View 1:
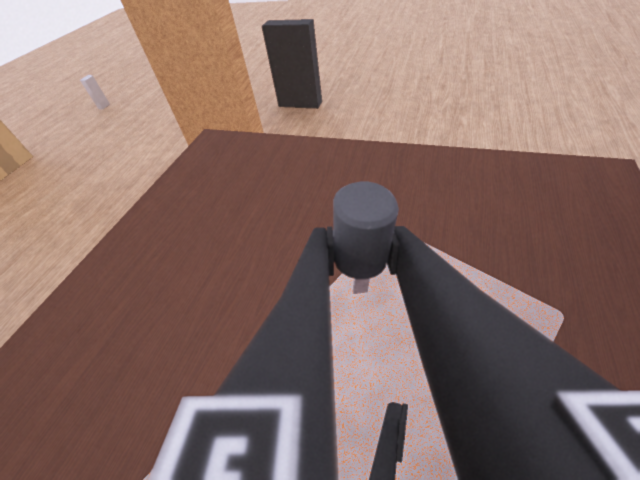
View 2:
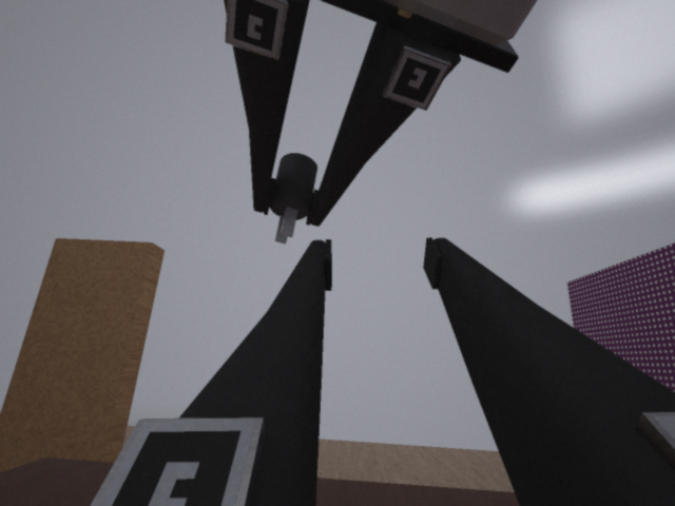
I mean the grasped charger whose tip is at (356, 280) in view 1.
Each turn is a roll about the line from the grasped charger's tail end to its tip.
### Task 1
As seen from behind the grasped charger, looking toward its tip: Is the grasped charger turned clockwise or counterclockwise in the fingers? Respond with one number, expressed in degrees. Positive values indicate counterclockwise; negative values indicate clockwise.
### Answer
8
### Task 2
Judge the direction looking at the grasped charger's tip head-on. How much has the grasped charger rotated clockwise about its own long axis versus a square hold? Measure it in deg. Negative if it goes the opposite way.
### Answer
8
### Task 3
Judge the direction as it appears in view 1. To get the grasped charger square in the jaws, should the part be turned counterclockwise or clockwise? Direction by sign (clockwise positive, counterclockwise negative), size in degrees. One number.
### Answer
8
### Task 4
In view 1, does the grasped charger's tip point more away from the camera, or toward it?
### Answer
Away
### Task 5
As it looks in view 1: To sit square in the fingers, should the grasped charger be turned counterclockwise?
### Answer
No
